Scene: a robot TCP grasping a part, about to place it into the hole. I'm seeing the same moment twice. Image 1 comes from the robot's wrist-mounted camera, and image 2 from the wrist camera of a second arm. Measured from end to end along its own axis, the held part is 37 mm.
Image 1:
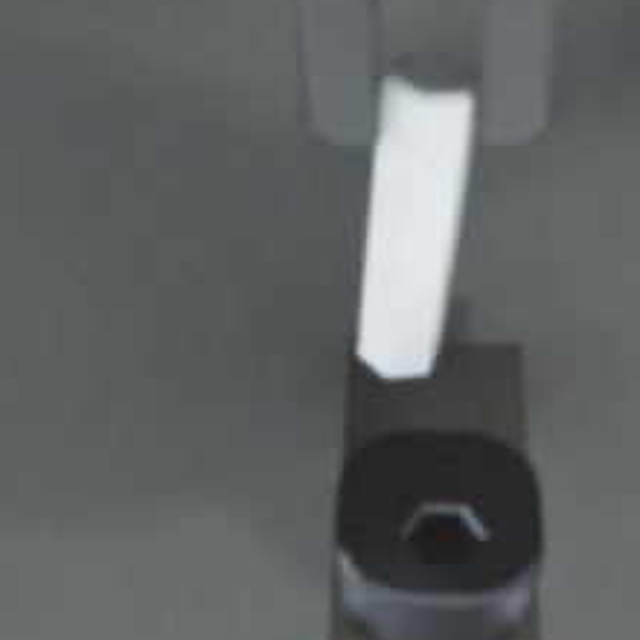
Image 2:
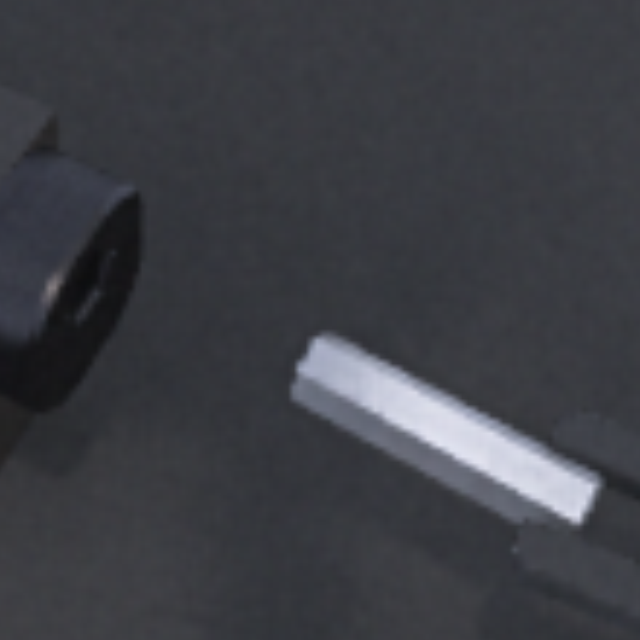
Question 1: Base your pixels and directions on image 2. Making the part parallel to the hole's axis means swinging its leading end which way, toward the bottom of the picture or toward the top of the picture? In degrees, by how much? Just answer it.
down, 4 degrees

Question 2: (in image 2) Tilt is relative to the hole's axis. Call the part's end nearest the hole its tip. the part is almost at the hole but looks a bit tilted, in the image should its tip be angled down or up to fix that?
its tip should be angled down.

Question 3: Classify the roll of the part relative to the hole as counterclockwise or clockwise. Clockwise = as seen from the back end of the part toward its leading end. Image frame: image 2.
counterclockwise

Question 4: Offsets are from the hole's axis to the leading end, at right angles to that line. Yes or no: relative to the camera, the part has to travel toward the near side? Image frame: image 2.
Yes
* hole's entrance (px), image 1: [443, 535]
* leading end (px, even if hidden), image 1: [398, 353]
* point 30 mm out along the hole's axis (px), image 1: [457, 377]
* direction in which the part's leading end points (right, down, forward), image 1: [-0.12, 0.64, 0.76]
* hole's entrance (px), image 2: [89, 286]
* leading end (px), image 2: [305, 363]
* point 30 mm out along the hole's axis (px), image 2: [311, 390]
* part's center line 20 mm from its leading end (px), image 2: [454, 443]
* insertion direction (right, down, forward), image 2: [-0.87, -0.37, 0.32]
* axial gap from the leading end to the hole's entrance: 26.8 mm
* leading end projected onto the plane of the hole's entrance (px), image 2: [117, 275]
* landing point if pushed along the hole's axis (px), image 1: [394, 493]
